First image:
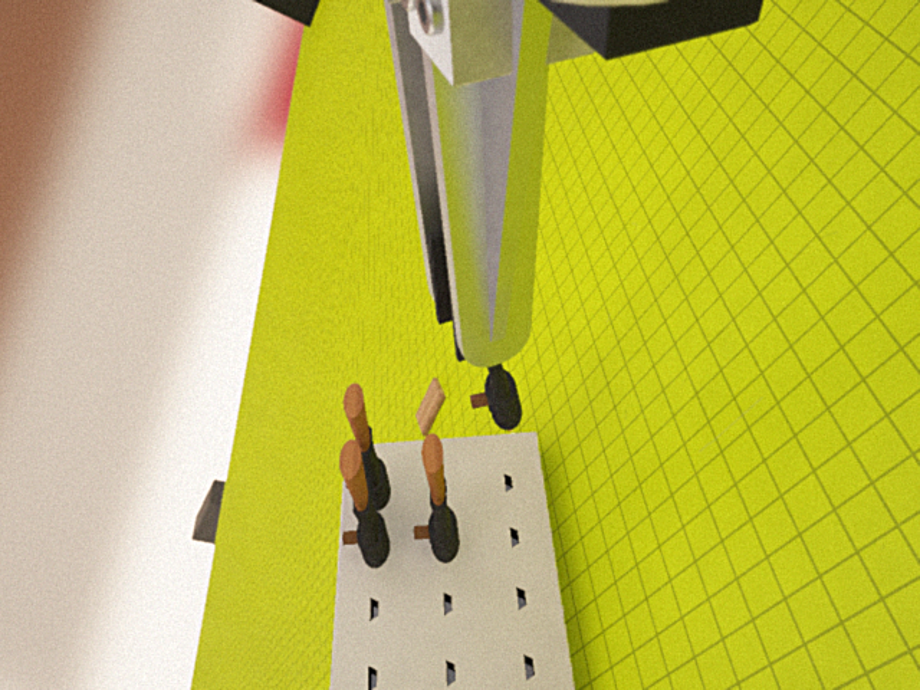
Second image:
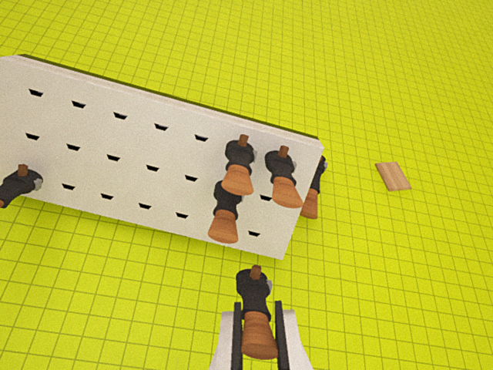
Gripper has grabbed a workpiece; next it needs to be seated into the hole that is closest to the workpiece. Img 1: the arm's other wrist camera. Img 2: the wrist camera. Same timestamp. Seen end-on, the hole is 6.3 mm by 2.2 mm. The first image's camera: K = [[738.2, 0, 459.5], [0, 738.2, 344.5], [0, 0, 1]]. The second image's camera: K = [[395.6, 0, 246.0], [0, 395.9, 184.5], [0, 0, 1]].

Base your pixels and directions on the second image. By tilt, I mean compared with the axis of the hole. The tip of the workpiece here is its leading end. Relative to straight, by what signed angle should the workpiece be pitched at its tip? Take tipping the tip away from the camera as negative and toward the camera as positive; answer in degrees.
+8°
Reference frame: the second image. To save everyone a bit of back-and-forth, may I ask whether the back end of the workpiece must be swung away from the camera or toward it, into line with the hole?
Away
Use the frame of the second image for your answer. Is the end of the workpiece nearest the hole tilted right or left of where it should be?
left
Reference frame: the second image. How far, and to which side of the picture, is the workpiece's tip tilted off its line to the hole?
3° to the left
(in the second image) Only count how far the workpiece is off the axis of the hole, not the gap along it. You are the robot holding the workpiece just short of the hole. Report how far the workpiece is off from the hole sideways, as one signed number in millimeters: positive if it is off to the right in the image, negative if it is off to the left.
-1.6 mm
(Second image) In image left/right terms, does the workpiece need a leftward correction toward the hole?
No
